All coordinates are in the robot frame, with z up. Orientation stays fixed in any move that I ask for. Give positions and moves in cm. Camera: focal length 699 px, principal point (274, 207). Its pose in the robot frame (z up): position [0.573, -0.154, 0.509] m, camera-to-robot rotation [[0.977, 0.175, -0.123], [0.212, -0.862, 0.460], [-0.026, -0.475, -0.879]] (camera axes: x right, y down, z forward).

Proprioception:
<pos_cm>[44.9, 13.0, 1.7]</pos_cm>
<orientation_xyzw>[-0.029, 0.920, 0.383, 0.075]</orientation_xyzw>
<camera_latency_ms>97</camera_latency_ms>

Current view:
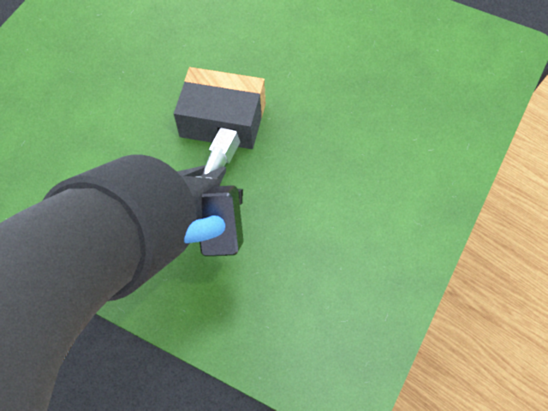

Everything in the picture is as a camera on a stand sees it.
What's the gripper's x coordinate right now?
44.9 cm
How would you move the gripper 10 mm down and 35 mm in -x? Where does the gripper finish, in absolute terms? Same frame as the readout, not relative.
[41.4, 13.0, 0.7]
